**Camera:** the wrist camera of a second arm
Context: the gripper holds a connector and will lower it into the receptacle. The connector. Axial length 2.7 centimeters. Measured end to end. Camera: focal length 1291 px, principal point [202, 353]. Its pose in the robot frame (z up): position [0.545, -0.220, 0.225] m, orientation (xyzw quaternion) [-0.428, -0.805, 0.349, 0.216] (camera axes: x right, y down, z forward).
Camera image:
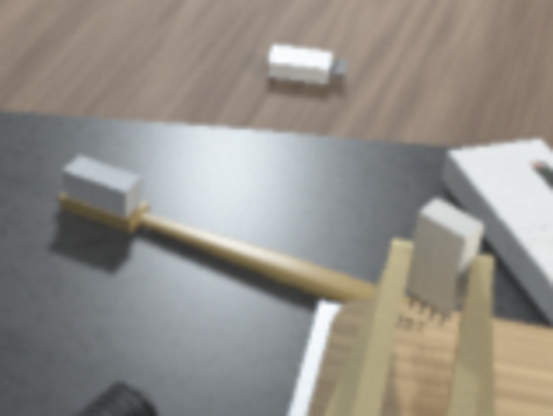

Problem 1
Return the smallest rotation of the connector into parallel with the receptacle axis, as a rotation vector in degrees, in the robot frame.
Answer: [2, -5, 0]
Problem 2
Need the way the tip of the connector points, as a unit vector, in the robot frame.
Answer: [-0.09, -0.04, -0.99]
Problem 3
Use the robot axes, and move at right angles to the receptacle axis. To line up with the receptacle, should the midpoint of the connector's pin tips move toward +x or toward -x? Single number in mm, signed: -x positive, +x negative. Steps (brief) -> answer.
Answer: Move to the right ≈ -4.9 mm, along [-0.31, 0.95, 0.00]
Move away from the viewer ≈ 0.2 mm, along [-0.95, -0.31, 0.00]
x: -4.9 × -0.31 + 0.2 × -0.95 = 1.3 mm
Answer: -1.3
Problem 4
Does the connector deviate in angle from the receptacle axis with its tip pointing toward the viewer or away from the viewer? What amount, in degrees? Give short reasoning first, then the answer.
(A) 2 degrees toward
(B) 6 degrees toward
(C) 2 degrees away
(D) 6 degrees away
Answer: If it were straight, the connector would be seen about 52° from end-on
It's seen about 46° from end-on
Its upper end leans 52 - 46 = 6° toward the viewer, so its tip points away from the viewer
Answer: D
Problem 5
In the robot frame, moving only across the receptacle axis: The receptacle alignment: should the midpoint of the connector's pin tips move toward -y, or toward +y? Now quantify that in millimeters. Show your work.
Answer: Move to the right ≈ -4.9 mm, along [-0.31, 0.95, 0.00]
Move away from the viewer ≈ 0.2 mm, along [-0.95, -0.31, 0.00]
y: -4.9 × 0.95 + 0.2 × -0.31 = -4.7 mm
Answer: -y, 4.7 mm
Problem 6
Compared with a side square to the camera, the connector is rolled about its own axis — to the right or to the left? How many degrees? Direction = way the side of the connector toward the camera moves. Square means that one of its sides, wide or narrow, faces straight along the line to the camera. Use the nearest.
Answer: Can't tell exactly from this view: probably between 48 degrees left and 15 degrees left. A closer look or another angle would help.
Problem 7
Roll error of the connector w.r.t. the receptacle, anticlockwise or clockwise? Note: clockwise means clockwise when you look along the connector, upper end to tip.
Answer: clockwise
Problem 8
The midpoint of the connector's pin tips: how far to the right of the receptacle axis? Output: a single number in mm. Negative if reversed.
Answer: 4.9
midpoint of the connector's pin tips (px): [429, 313]
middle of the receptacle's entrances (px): [403, 323]
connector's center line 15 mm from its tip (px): [441, 261]
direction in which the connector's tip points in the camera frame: [-0.03, 0.68, 0.73]
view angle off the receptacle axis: 51 degrees
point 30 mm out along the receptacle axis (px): [426, 206]
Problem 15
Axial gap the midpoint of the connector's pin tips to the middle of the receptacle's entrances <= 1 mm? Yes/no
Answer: no
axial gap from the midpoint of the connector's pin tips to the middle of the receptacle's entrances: 4.0 mm
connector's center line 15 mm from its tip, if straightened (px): [441, 256]
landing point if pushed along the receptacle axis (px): [426, 328]
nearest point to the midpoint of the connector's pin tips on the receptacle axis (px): [406, 308]
